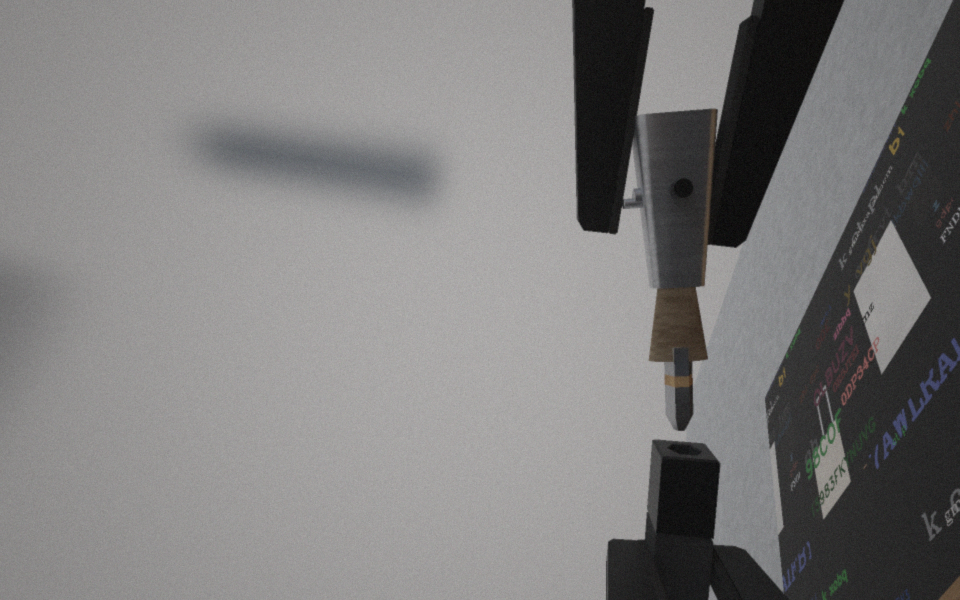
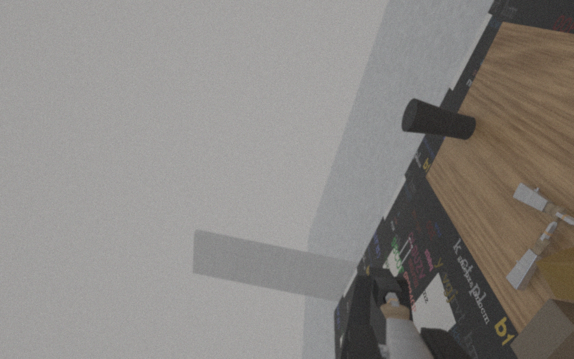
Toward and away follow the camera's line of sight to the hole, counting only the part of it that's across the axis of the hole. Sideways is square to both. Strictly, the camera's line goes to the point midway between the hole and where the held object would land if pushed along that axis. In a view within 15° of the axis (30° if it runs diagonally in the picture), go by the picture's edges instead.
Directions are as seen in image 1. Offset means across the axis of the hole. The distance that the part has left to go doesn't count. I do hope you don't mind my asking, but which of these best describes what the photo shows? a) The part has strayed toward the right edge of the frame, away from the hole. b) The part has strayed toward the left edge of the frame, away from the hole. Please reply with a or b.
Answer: b
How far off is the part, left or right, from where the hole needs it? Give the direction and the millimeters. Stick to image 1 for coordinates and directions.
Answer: 1.3 mm left
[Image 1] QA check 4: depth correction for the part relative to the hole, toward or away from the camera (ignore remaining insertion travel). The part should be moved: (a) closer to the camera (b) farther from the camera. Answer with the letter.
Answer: a
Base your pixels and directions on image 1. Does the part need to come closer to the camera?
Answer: Yes.
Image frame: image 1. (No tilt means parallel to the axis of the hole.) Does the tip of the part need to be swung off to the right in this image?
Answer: No.
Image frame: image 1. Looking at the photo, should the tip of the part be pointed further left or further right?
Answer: It should be pointed further left.
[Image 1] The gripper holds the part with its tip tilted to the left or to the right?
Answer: The tip is tilted to the right.
